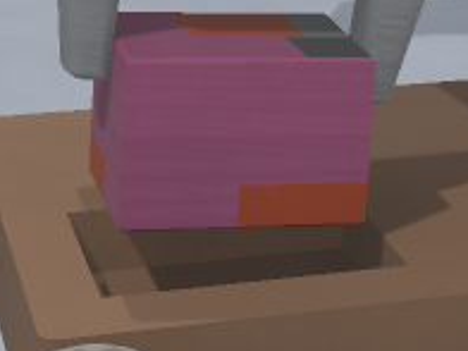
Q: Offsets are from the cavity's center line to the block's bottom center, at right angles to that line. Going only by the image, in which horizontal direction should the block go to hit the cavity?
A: Rightward
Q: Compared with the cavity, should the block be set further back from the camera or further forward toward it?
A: Further forward
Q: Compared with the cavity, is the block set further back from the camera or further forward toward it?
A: Further back
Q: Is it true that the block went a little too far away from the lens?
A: Yes
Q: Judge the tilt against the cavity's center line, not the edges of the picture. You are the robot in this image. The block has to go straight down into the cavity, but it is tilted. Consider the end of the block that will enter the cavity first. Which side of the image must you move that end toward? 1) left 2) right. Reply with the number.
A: 2
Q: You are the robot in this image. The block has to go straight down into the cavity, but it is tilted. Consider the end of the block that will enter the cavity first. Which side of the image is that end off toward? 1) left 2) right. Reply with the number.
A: 1
